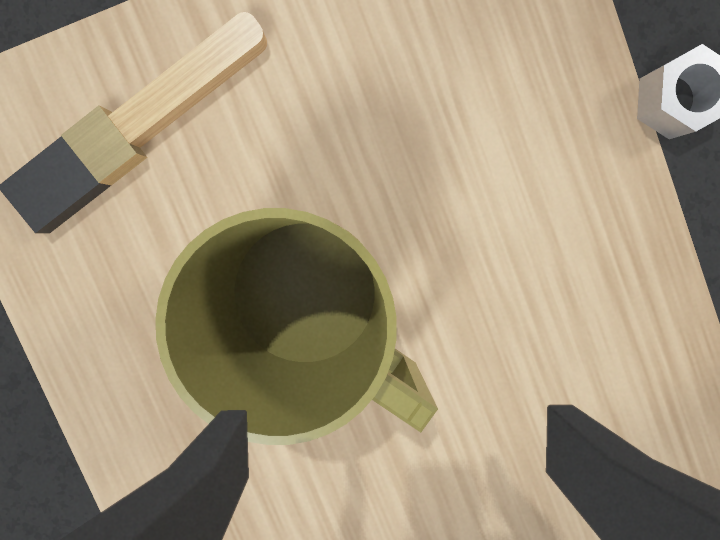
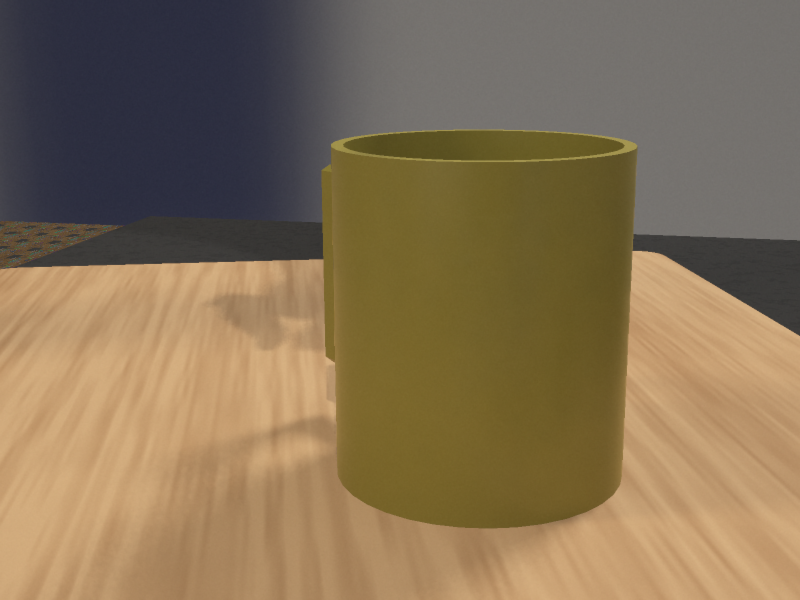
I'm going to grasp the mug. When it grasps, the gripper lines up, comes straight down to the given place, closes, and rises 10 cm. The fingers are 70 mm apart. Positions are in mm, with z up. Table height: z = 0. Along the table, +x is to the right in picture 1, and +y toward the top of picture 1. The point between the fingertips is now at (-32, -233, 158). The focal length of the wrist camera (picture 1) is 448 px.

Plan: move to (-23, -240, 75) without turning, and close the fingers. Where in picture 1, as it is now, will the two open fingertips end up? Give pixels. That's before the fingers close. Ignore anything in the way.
(315, 367) and (482, 365)

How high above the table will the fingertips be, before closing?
75 mm

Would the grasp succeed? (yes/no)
yes
